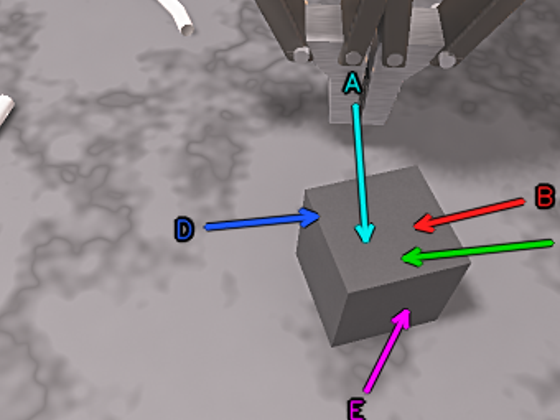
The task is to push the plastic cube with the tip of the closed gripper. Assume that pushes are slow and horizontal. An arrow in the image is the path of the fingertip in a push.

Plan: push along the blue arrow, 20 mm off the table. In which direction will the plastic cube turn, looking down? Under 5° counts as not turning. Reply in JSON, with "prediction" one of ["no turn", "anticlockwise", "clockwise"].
{"prediction": "clockwise"}
